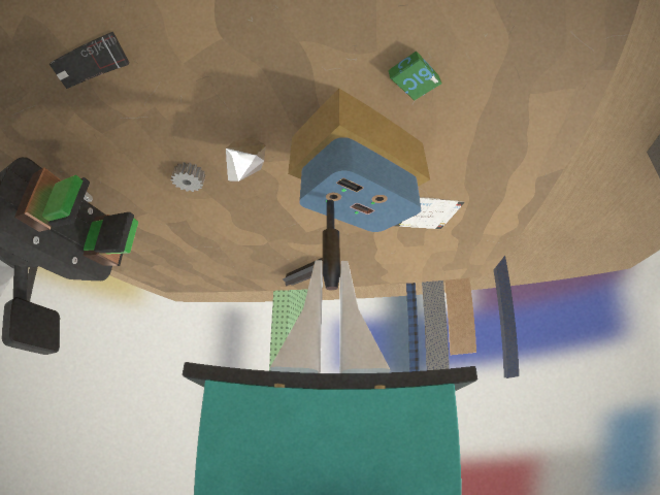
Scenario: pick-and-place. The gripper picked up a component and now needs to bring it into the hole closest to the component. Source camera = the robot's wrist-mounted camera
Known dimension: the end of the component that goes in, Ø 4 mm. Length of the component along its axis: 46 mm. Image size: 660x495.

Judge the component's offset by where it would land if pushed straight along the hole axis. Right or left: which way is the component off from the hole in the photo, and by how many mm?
Left, 1.7 mm
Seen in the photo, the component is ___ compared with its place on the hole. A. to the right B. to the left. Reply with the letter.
B
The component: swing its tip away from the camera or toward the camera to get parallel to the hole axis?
toward
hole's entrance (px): (333, 196)
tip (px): (330, 200)
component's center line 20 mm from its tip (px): (330, 236)
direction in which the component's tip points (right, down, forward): [-0.01, -0.91, 0.42]
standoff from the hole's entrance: 2.5 mm
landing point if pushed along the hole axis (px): (330, 196)
